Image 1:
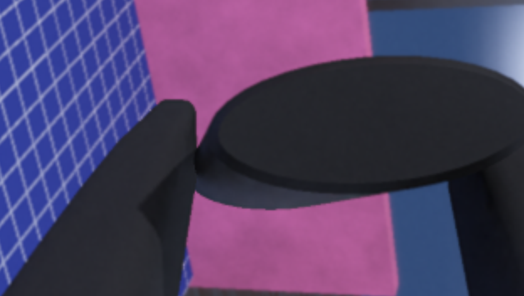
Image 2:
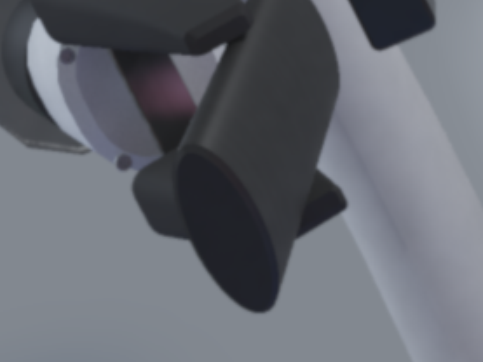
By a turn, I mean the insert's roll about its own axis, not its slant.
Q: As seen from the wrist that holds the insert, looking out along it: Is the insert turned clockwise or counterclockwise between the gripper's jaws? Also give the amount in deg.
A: counterclockwise, 7 deg
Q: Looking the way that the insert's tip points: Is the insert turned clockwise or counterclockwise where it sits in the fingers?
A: counterclockwise
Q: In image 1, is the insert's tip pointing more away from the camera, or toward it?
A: away
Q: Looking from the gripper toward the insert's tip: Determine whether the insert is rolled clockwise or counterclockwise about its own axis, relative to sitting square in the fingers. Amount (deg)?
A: counterclockwise, 7 deg
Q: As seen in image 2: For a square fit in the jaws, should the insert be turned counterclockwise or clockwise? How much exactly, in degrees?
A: counterclockwise, 7 deg
